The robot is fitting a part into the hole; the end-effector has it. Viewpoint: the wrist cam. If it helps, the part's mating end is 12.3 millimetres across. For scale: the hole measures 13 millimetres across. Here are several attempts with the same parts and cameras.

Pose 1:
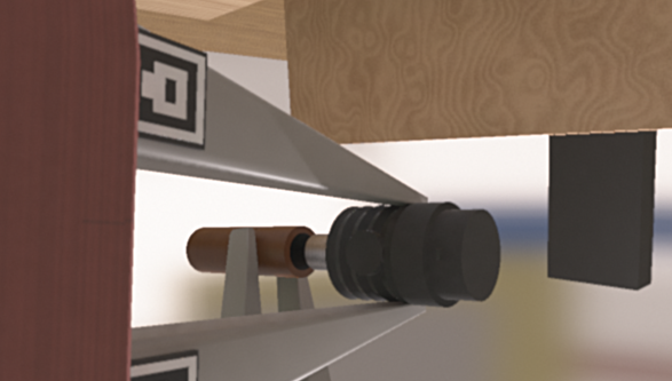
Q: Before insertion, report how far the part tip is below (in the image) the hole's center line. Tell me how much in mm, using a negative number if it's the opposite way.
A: 0.0
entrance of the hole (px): (302, 251)
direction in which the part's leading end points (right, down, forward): [-0.85, 0.00, 0.53]

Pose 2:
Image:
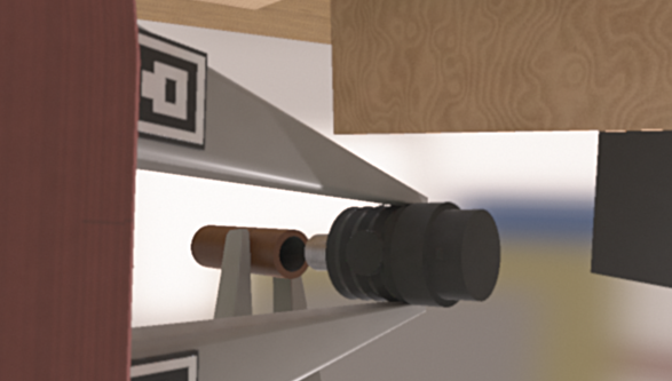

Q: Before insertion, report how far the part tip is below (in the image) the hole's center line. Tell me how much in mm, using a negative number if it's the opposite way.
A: -1.5
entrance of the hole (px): (293, 254)
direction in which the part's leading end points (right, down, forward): [-0.85, 0.00, 0.53]

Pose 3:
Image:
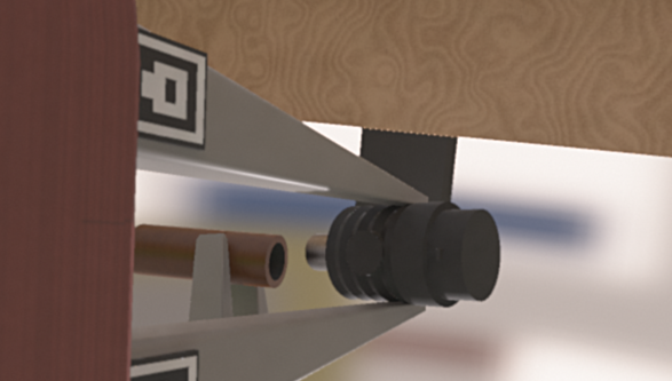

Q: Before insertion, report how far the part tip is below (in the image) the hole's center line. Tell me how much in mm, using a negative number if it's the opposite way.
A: -4.4
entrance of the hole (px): (277, 261)
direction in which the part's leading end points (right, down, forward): [-0.85, 0.00, 0.53]

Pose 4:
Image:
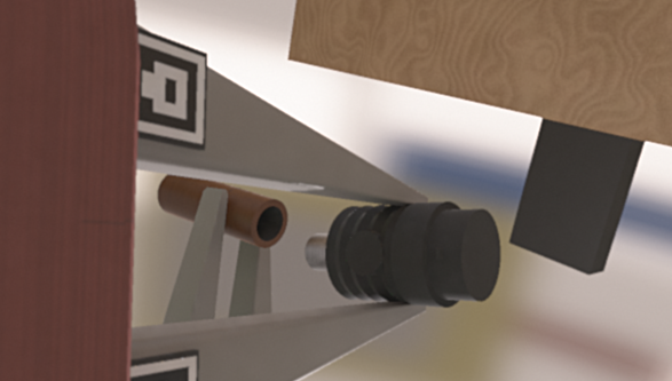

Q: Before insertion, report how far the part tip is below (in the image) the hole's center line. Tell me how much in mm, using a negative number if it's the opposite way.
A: 3.9
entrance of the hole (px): (270, 223)
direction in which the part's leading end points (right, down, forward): [-0.85, 0.00, 0.53]

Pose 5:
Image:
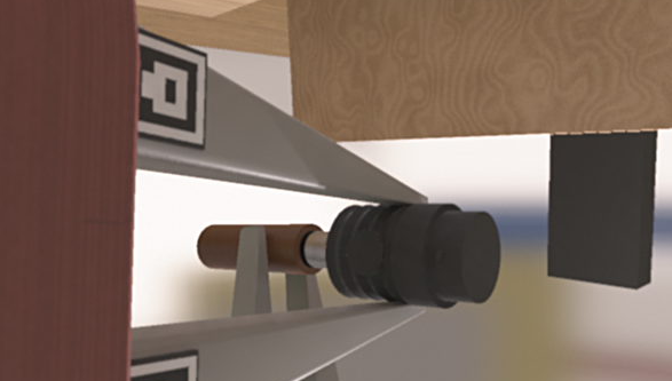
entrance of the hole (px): (312, 249)
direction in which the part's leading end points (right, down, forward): [-0.85, -0.03, 0.53]

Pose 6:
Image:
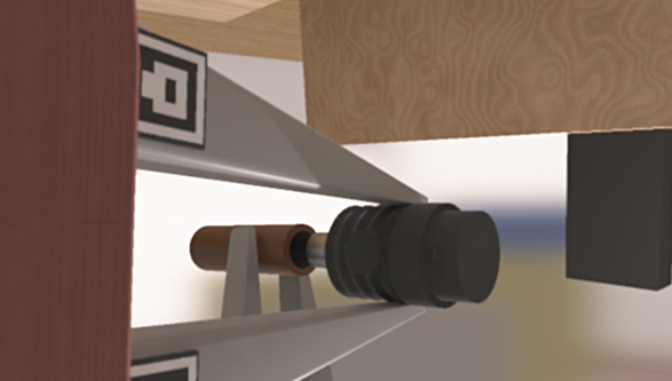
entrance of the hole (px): (303, 249)
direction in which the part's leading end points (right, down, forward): [-0.83, -0.02, 0.55]
